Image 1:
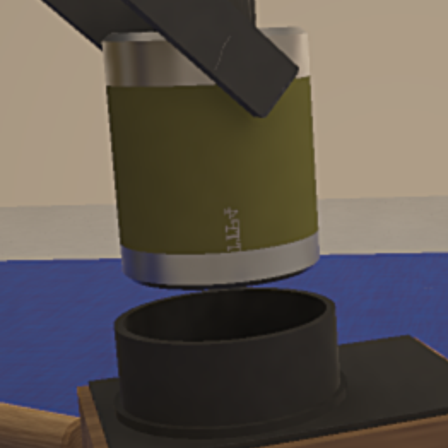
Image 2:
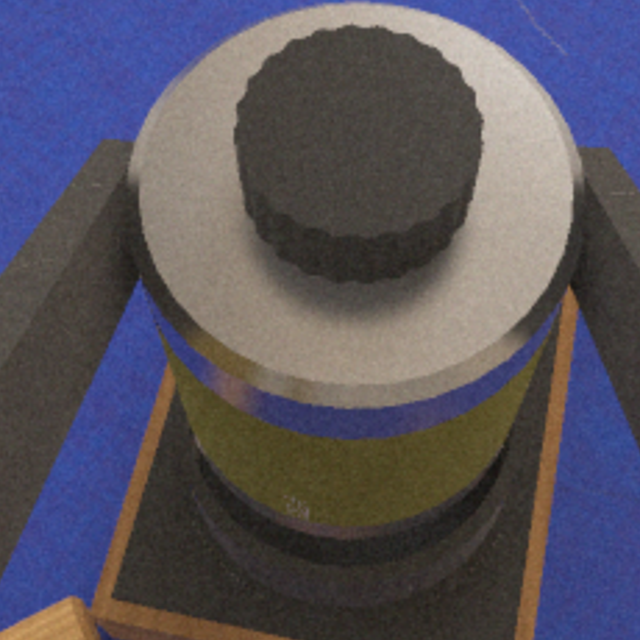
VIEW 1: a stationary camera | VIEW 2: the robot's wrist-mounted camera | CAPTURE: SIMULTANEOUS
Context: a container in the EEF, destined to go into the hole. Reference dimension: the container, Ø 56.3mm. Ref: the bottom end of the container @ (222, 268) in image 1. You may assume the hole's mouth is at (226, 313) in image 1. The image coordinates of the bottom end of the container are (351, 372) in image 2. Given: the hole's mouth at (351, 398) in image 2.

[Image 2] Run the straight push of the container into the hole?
Yes. It's lined up and straight, so push it straight in.
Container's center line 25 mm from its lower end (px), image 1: (216, 182)
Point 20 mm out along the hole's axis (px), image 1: (221, 245)
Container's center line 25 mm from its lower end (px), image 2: (353, 314)
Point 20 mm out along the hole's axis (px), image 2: (352, 358)
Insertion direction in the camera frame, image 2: [-0.03, 0.49, 0.87]
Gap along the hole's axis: 13 mm
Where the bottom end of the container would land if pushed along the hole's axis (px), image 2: (351, 397)
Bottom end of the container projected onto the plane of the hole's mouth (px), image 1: (226, 313)
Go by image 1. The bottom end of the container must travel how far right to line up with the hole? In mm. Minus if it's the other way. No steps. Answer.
0
